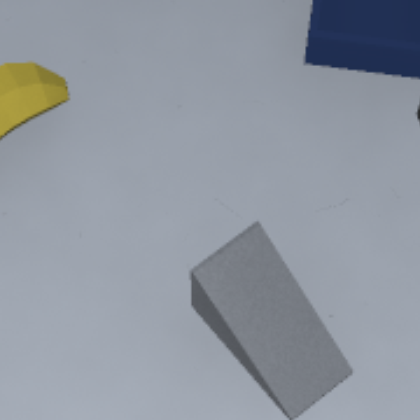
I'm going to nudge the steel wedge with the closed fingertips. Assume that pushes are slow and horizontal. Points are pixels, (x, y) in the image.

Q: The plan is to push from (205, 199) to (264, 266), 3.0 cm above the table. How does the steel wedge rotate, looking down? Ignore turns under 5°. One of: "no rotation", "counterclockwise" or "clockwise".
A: clockwise
